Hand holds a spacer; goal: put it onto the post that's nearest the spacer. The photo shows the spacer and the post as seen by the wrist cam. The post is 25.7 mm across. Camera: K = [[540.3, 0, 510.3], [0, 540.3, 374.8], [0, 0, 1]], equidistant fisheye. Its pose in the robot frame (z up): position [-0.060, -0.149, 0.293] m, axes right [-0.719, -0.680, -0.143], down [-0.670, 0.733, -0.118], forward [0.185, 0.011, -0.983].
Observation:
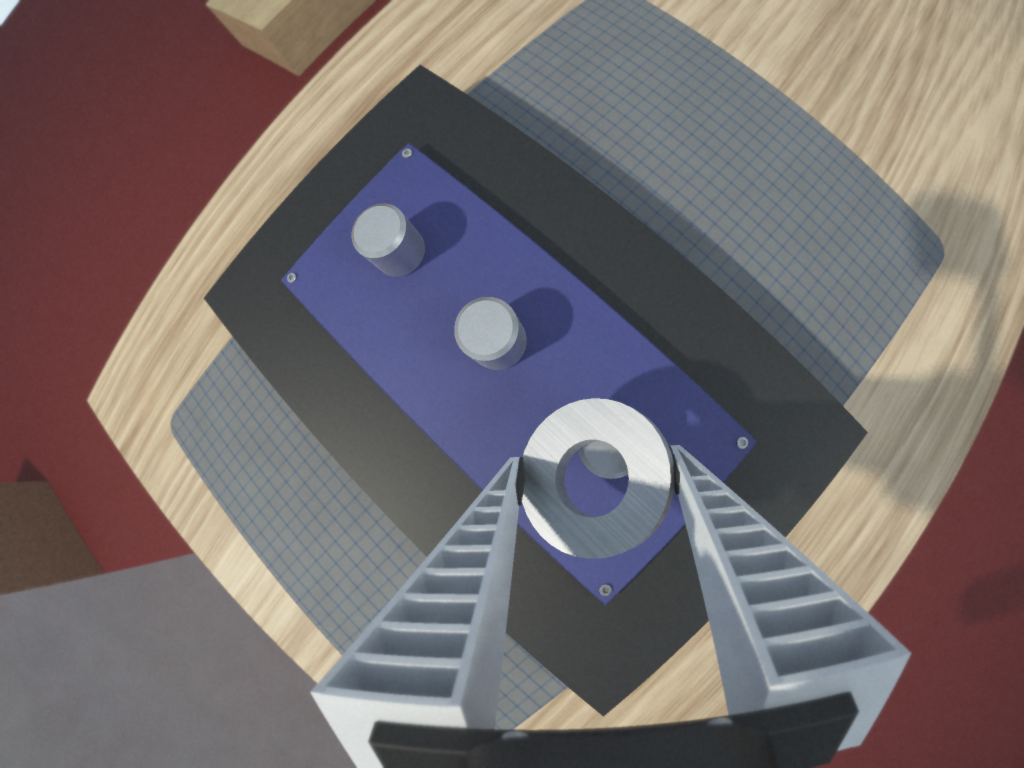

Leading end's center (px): (599, 478)
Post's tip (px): (612, 444)
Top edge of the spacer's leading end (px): (600, 402)
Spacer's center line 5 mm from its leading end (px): (594, 478)
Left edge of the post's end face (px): (583, 445)
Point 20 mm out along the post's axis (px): (614, 445)
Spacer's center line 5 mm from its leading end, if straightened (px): (599, 479)
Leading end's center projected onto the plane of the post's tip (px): (598, 476)
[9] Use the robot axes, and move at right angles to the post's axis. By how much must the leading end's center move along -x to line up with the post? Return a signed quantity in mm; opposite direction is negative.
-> -4.5
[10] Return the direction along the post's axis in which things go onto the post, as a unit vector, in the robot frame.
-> [0.00, 0.00, -1.00]
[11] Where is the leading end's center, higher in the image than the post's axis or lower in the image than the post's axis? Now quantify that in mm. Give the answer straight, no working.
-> Lower, 11.9 mm
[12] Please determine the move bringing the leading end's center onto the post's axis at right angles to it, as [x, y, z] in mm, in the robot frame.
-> [4.5, -12.2, 0.0]
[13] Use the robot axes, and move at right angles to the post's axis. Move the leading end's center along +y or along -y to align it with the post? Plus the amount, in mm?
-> -y, 12.2 mm
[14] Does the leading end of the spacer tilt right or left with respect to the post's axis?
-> Right
